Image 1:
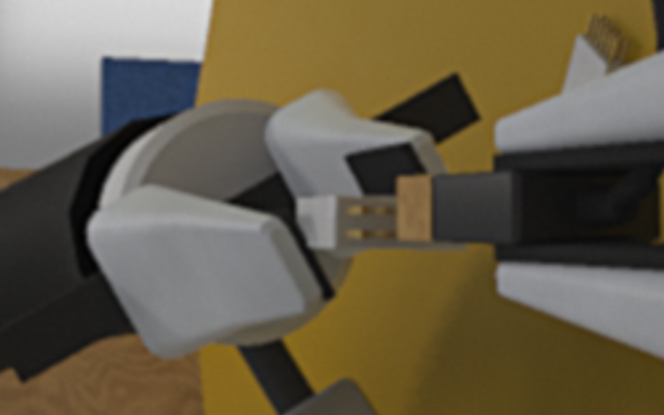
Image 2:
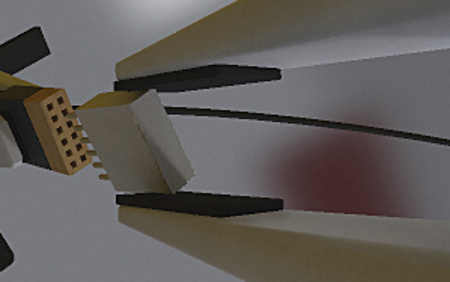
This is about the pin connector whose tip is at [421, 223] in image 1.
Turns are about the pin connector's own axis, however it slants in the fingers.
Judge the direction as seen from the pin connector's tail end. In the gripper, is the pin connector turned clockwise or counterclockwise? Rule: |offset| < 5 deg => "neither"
counterclockwise
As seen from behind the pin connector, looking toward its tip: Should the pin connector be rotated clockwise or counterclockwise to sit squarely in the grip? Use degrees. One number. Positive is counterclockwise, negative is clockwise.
-30
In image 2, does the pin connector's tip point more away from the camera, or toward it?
away
